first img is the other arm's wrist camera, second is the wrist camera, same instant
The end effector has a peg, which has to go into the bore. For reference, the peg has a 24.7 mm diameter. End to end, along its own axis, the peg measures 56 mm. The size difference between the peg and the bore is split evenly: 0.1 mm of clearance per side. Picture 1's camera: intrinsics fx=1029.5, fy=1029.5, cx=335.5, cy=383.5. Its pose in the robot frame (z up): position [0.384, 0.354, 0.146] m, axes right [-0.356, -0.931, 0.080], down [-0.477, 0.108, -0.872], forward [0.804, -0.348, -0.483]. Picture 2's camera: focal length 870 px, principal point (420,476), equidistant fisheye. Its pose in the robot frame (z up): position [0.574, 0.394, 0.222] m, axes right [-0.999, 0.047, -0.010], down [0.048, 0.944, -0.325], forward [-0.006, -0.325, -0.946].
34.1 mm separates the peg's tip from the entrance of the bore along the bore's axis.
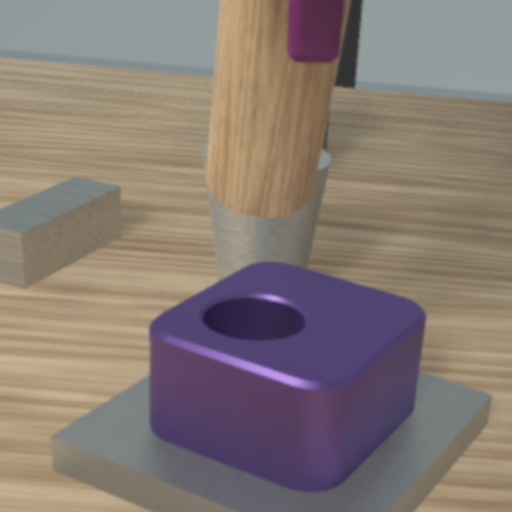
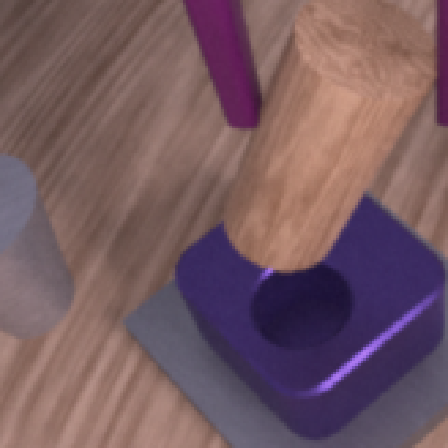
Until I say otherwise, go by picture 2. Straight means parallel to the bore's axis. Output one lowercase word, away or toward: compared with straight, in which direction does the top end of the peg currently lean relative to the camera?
toward
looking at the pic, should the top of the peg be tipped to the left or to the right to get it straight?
left
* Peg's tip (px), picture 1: (260,180)
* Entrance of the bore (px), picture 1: (254,316)
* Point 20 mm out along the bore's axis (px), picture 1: (257,238)
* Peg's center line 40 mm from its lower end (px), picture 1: (282,24)
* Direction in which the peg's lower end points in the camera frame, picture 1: [-0.16, 0.61, 0.77]
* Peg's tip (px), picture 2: (280,220)
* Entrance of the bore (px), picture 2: (300,301)
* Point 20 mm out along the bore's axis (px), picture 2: (289,256)
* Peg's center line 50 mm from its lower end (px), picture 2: (355,67)
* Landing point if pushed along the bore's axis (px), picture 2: (300,301)
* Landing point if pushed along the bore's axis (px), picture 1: (254,316)
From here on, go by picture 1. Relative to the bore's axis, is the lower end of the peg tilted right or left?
Left
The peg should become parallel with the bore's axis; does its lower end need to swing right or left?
Right
